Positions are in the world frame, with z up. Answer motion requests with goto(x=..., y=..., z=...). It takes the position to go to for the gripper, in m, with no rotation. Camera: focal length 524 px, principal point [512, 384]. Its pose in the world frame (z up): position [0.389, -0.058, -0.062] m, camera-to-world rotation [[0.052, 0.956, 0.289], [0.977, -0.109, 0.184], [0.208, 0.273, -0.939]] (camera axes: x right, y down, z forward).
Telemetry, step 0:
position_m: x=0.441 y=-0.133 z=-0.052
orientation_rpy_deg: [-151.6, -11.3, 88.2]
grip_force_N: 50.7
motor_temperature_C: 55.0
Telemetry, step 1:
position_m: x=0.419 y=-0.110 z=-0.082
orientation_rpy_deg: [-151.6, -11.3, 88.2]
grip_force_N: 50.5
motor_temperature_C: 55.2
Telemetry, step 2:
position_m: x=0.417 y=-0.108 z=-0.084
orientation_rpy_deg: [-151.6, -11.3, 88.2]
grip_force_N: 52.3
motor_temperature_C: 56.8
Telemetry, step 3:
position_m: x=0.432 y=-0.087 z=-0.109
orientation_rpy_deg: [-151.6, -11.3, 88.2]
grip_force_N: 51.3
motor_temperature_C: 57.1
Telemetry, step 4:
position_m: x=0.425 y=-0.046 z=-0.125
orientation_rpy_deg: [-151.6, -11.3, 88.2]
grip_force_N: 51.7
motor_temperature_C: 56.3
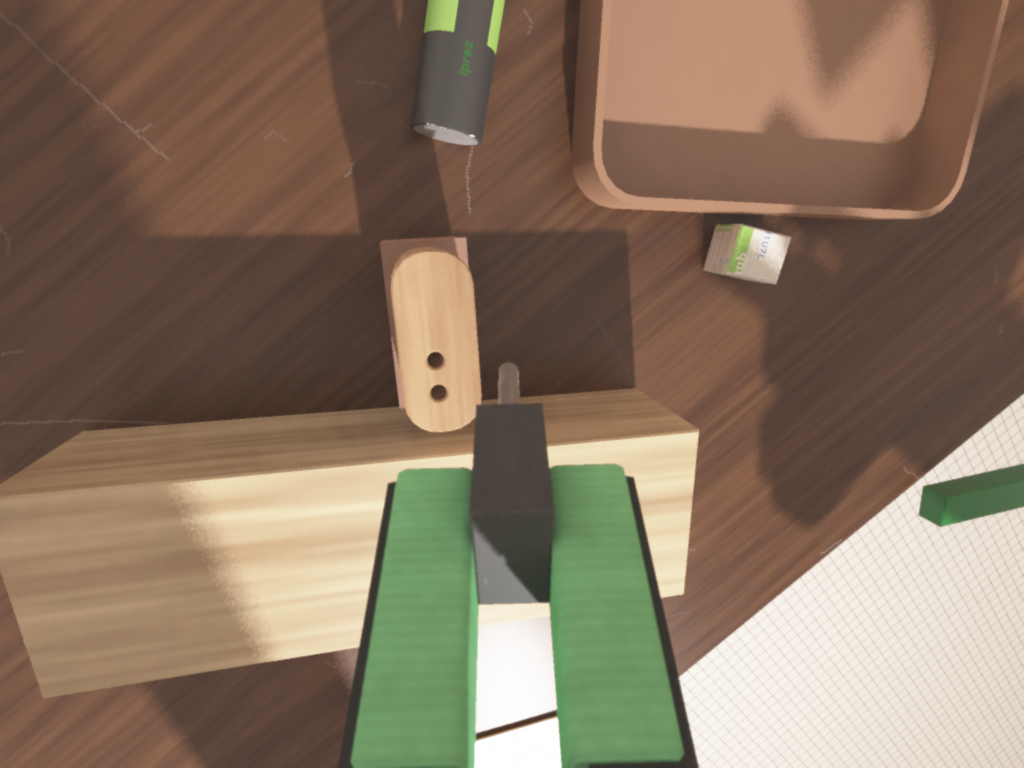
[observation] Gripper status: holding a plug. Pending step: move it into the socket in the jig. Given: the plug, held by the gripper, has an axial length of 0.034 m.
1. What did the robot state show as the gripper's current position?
x=0.425 y=-0.046 z=-0.125
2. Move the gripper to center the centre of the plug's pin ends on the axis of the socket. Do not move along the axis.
goto(x=0.432, y=-0.056, z=-0.125)
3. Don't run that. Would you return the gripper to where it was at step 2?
goto(x=0.417, y=-0.108, z=-0.084)
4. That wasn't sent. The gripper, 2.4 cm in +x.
goto(x=0.449, y=-0.046, z=-0.125)
